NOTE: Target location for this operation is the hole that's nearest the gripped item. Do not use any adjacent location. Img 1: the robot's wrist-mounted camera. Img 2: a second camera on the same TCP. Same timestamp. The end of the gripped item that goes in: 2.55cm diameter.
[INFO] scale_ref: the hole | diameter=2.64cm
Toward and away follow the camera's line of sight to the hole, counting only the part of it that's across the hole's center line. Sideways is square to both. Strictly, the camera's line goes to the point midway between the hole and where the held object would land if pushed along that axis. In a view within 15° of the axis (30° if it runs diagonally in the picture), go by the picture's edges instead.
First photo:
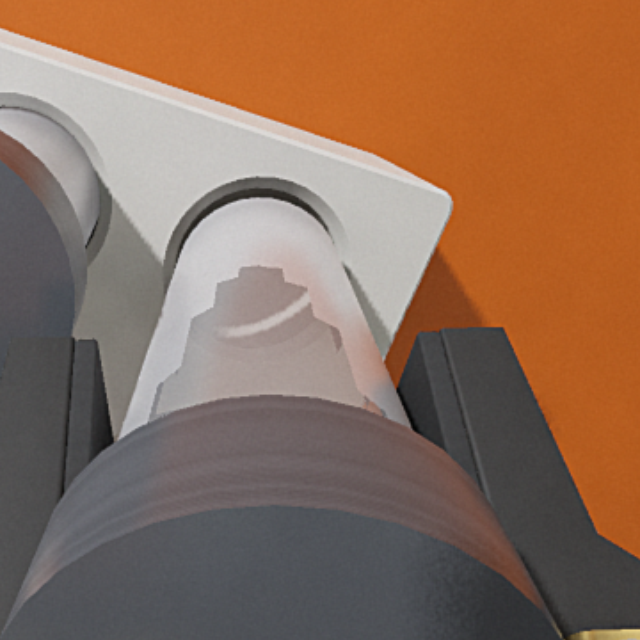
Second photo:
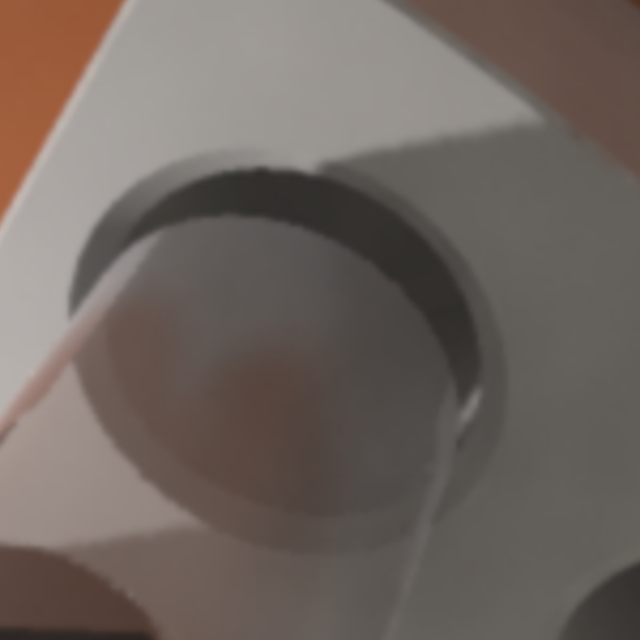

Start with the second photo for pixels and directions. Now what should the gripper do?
Tilt the gripped item's tail end 5.0° nearer to the camera, pivoting on its leading end. Then guide it straight in.
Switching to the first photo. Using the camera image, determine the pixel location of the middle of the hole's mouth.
(257, 274)
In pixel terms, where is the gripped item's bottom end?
(257, 280)
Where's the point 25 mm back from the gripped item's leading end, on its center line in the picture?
(259, 333)
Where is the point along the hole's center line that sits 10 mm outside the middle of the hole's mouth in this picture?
(263, 292)
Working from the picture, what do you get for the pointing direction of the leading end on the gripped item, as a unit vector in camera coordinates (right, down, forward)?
[0.08, -0.44, 0.89]
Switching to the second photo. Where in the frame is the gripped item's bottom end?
(269, 384)
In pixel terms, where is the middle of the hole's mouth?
(282, 361)
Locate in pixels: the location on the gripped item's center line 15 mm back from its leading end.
(202, 513)
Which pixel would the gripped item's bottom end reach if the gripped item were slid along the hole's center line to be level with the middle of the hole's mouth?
(281, 365)
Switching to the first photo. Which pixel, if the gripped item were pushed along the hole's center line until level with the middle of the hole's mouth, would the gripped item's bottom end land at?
(255, 274)
